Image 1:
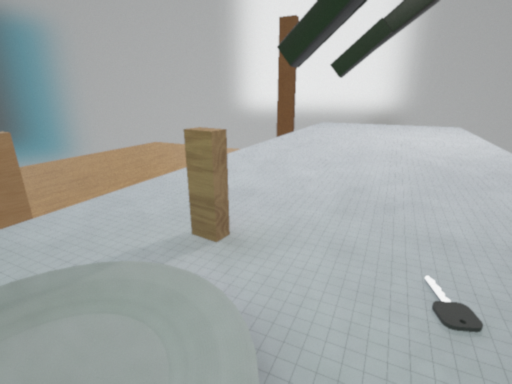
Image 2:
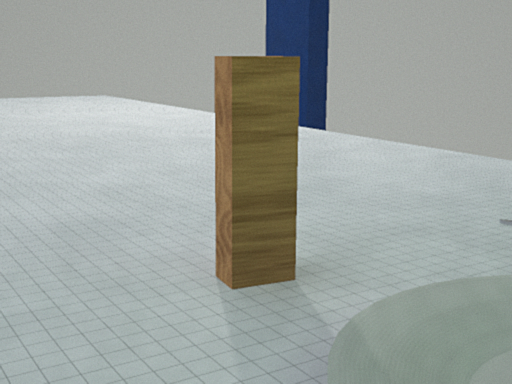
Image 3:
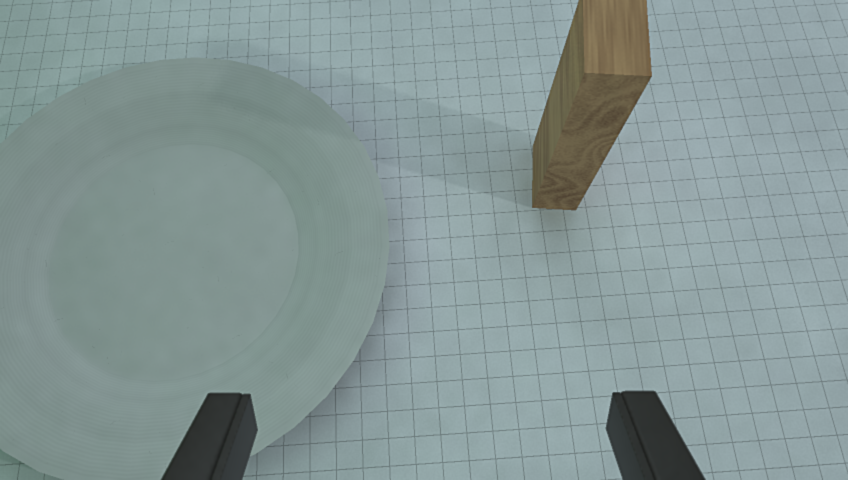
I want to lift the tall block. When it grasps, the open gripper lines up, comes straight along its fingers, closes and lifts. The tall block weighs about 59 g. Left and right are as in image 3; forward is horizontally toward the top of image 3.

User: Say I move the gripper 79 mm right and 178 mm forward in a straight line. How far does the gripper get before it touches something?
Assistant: All the way
